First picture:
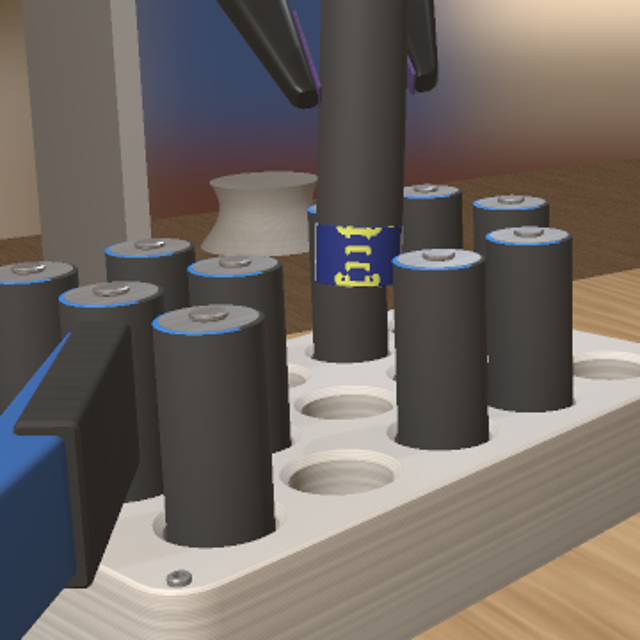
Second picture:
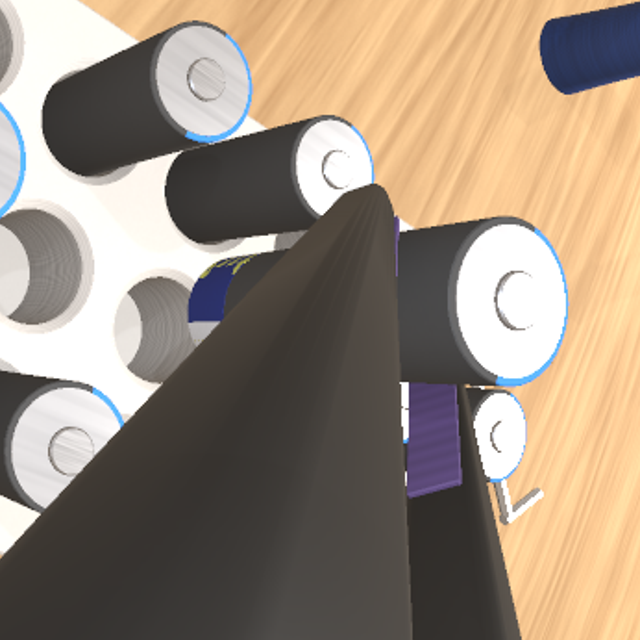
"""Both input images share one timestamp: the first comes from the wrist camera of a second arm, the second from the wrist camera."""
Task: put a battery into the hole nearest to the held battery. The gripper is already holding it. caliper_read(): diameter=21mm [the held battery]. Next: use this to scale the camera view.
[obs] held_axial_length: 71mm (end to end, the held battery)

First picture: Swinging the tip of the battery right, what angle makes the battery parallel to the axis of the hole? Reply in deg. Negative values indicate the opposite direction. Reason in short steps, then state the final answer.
Tip at [358, 282]
50 mm back along its center line: [363, 75]
If it were straight, that would be at [350, 75]
The difference has a component of 13.2 px right
At about 4.21 px/mm, that's 13.2 / 4.21 = 3.1 mm
Its rear end leans asin(3.1 / 50) = 4° that way, so its tip points left
Answer: 4

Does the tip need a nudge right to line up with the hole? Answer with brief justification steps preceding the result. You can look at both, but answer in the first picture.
Tip at [358, 282], hole at [346, 401]
Gap along the axis ≈ 30.0 mm
Pushed straight in, it lands at [362, 400]
Its miss has a component of 15.4 px right
Scale that way ≈ 4.06 px/mm
Offset = 15.4 / 4.06 = 3.8 mm
Answer: No

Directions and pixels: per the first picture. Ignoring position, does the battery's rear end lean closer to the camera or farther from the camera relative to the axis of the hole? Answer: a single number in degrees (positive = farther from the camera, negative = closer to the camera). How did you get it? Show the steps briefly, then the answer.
If it were straight, the battery would be seen about 77° from end-on
It's seen about 83° from end-on
Its rear end leans 83 - 77 = 6° farther from the camera, so its tip points closer to the camera
Answer: 6
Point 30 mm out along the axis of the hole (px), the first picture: [342, 283]
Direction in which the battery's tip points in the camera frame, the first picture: [-0.03, 1.00, 0.08]
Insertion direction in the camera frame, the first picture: [0.02, 0.98, 0.19]
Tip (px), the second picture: [238, 314]
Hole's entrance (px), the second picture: [164, 330]
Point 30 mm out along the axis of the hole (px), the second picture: [249, 331]
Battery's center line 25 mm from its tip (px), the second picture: [312, 311]
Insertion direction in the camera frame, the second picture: [-0.73, 0.10, 0.68]
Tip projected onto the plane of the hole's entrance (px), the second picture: [154, 315]

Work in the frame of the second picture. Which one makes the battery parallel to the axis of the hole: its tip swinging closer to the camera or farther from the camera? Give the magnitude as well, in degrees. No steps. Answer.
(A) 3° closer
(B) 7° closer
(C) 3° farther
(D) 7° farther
B
